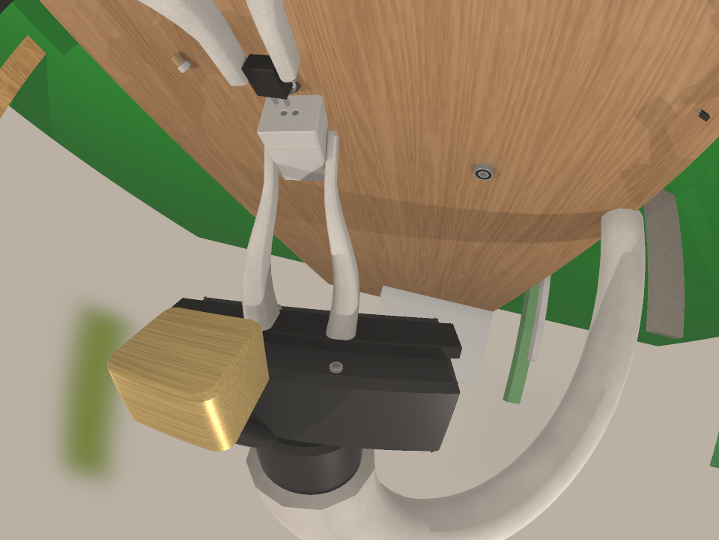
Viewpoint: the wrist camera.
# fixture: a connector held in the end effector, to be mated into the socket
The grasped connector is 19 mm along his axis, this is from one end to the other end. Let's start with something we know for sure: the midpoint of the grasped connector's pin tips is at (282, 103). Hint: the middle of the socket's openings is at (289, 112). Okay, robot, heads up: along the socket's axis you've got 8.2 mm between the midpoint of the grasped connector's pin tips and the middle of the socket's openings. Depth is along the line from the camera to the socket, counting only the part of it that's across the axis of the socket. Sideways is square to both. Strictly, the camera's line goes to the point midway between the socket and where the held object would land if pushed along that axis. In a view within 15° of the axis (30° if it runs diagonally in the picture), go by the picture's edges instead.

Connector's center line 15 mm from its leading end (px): (265, 70)
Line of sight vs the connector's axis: 36°
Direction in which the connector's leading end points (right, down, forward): [0.03, 0.01, 1.00]
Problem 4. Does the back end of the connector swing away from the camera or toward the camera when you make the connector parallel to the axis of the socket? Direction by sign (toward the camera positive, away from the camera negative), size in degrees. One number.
-7
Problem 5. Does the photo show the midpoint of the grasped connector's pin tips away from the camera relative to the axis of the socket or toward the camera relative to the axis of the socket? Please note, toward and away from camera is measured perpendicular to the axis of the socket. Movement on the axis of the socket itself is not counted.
Toward
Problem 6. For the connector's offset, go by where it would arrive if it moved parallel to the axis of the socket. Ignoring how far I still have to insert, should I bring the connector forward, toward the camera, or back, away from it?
I should bring it back.
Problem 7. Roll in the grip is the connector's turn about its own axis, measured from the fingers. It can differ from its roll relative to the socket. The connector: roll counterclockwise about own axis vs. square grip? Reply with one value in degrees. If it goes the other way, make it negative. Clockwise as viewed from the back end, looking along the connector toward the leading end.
-12
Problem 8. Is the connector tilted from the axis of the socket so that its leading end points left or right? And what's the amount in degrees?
Right, 3°
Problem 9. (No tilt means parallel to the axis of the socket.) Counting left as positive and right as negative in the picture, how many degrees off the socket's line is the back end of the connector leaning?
3°
